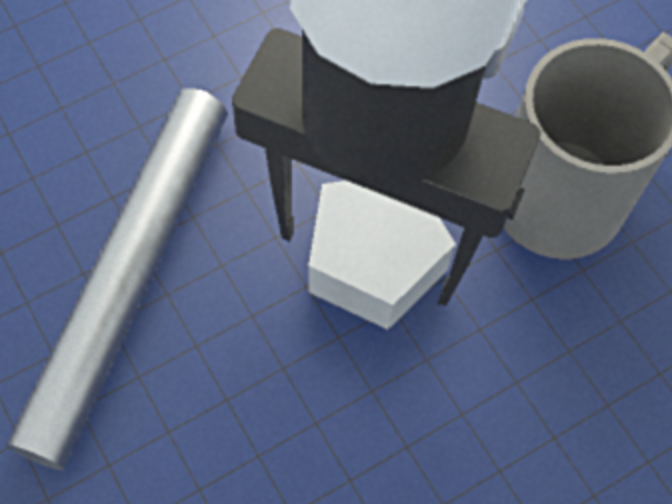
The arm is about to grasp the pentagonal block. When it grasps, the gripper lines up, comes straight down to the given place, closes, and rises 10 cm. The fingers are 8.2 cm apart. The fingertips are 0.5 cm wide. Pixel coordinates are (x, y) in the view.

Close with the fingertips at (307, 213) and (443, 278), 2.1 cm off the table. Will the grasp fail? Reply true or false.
false
